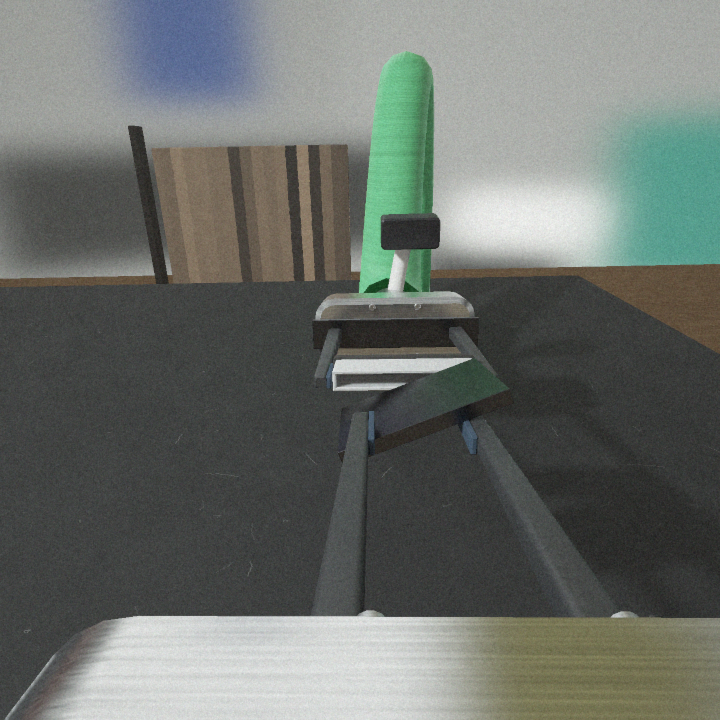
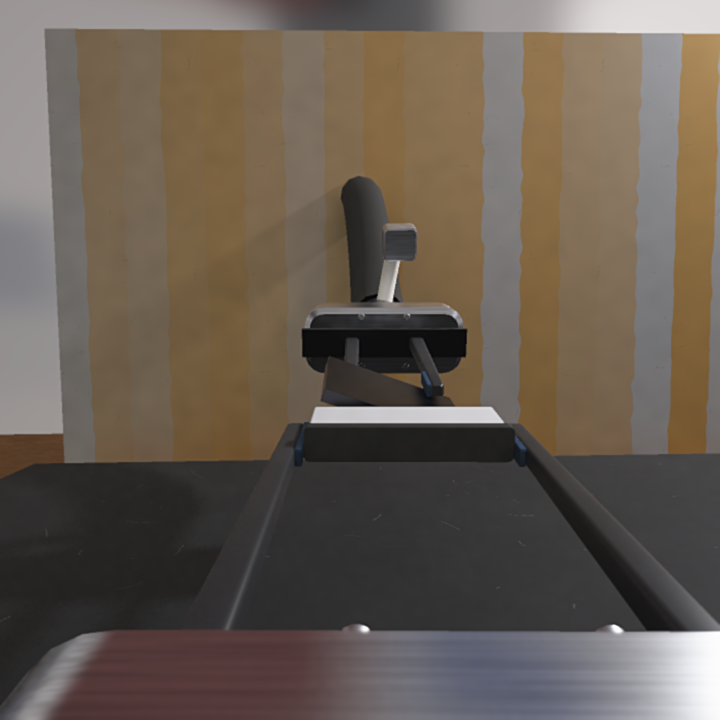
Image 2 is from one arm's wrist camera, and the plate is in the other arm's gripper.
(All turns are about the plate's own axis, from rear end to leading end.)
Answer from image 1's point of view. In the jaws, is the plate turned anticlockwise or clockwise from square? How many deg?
Anticlockwise, 20 deg

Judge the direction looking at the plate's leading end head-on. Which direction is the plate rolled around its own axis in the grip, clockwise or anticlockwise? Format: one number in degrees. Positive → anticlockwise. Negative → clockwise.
-20
